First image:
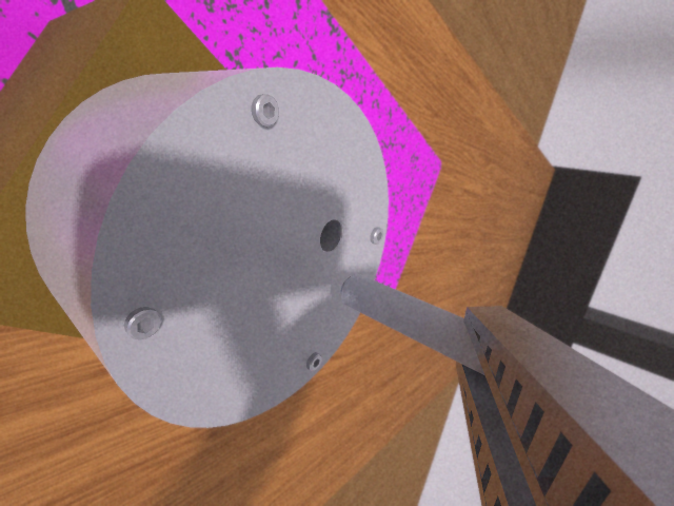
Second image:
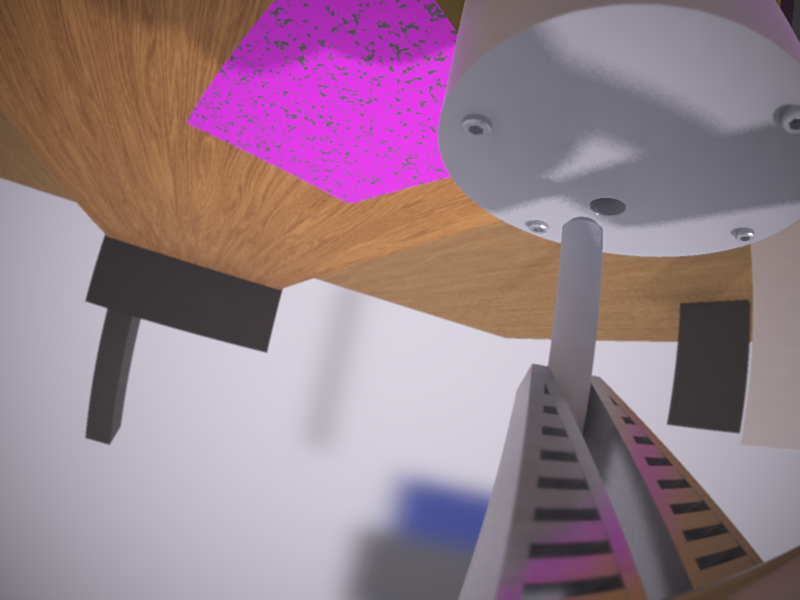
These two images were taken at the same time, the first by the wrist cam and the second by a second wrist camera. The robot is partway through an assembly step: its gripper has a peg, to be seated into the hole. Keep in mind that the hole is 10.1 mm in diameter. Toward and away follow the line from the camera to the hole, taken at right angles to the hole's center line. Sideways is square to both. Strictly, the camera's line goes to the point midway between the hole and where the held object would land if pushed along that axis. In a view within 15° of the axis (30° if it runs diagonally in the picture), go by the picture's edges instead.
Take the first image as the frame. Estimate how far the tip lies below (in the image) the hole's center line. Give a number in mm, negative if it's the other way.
13
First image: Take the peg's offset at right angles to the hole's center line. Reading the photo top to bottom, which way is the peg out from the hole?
Toward the bottom
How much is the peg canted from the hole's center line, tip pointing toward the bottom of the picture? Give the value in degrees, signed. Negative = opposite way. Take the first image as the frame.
0
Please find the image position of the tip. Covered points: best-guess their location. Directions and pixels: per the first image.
(347, 287)
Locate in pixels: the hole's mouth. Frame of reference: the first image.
(331, 236)
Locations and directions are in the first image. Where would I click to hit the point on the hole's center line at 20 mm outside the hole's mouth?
(387, 255)
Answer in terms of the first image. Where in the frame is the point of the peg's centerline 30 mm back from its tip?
(443, 331)
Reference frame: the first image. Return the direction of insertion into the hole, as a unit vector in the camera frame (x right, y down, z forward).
[-0.75, -0.30, 0.59]
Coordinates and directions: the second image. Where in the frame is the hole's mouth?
(607, 207)
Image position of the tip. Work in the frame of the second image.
(582, 222)
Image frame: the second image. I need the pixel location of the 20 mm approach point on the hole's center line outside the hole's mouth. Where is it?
(604, 279)
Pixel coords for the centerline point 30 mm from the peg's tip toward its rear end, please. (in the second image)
(572, 351)
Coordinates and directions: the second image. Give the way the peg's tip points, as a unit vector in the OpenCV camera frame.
[0.20, -0.96, 0.20]
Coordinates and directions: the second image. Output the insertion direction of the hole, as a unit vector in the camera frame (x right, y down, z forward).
[0.21, -0.96, 0.18]
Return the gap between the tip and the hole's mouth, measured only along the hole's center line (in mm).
10 mm
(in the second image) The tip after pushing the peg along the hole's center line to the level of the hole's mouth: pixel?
(584, 184)
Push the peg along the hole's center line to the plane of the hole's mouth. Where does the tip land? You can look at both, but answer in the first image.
(321, 275)
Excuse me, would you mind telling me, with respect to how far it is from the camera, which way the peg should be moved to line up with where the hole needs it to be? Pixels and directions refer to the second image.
Farther from the camera
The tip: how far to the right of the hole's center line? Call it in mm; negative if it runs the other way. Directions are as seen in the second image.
-6
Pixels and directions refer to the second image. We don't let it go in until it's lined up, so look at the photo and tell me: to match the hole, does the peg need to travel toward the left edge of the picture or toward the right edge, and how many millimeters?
Toward the right edge, 6 mm
